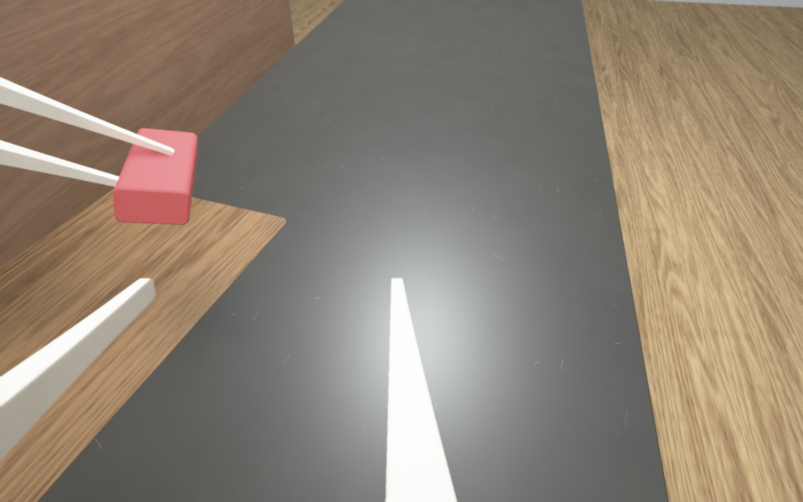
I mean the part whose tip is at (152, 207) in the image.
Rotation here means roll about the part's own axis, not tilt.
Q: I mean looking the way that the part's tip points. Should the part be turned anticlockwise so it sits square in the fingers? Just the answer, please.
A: Yes

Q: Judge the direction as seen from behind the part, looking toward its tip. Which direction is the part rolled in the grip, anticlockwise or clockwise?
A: Clockwise
